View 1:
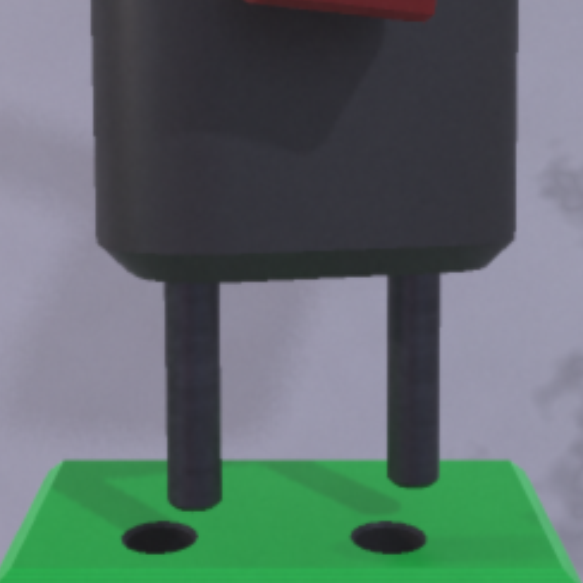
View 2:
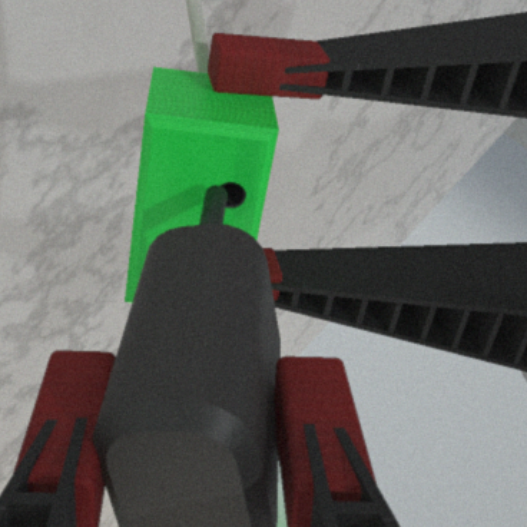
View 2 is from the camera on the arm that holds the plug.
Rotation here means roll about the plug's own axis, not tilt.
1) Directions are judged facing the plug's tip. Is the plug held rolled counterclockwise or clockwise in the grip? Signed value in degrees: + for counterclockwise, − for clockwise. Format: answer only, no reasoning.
-11
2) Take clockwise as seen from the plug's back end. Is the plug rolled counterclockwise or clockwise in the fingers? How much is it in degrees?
11° counterclockwise
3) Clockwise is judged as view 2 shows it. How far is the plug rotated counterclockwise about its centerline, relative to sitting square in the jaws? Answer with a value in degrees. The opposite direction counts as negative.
11
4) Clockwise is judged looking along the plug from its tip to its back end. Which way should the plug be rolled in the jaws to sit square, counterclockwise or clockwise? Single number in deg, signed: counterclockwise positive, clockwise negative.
11
